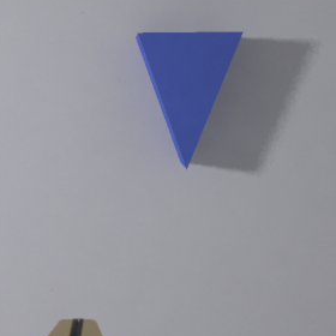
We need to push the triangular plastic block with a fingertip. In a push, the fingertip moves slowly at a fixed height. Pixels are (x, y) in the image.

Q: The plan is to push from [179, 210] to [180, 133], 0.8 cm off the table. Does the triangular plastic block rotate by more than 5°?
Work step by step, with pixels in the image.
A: In the image, it goes mostly up.
The center of mass is at [185, 80].
The push's line passes through the center of mass.
Pushing up, through the center of mass, slides it with almost no turn.
Answer: No.
